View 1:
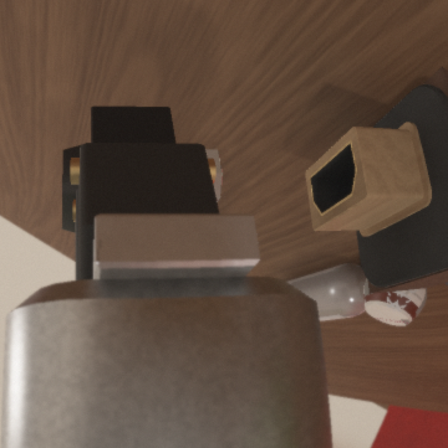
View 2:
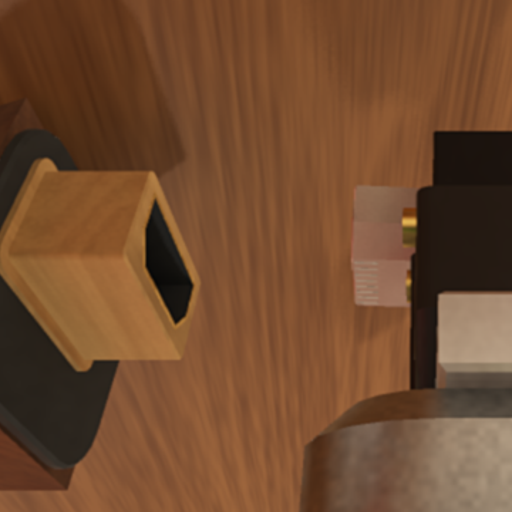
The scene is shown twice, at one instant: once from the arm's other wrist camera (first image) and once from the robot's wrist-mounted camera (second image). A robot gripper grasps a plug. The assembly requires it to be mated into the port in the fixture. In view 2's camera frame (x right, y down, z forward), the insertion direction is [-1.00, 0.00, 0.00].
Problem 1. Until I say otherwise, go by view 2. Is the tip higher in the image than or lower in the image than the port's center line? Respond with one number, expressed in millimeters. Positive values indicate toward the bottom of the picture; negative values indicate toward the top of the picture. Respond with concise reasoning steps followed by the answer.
Tip at x=355, y=253, port at x=168, y=270
Gap along the axis ≈ 33.0 mm
Pushed straight in, it lands at x=156, y=253
Its miss has a component of 16.7 px toward the top of the picture
Scale that way ≈ 5.89 px/mm
Offset = 16.7 / 5.89 = 2.8 mm
Answer: -2.8

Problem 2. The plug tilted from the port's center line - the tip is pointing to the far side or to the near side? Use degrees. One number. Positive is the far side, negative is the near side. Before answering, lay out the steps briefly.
If it were straight, the plug would be seen about 84° from end-on
It's seen about 86° from end-on
Its back end leans 86 - 84 = 2° to the far side, so its tip points to the near side
Answer: -2

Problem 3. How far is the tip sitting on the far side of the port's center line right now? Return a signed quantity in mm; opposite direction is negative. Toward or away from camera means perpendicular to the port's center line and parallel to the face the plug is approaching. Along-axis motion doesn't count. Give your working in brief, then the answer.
View 2: tip at x=355, y=253, port at x=168, y=270
View 1: tip at x=208, y=193, port at x=332, y=182
Let g be the gap along the axis, d the offset away from view 2's camera, and s the offset downward in view 2
s ≈ -2.8 mm
In view 2 it looks 29.1 mm out along the axis: 0.94 g + 0.34 d = 29.1
In view 1 it looks 3.0 mm across the axis (down is positive): -0.85 d + 0.52 s = 3.0
Solving: g = 32.9 mm, d = -5.2 mm
Answer: -5.2

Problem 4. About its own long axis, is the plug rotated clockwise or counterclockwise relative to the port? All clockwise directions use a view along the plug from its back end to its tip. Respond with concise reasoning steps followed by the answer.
Across its tip, its midline runs from x=353, y=283 to x=357, y=225
Matched to the port, that would run from x=353, y=280 to x=357, y=228
So it's rolled about 10° counterclockwise
Answer: counterclockwise
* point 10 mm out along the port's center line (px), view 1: x=299, y=182
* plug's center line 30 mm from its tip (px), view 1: x=90, y=191
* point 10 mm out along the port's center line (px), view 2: x=226, y=270
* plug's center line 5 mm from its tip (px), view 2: x=385, y=254
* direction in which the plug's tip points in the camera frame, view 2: [-1.00, -0.04, -0.04]
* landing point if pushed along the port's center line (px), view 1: x=323, y=193
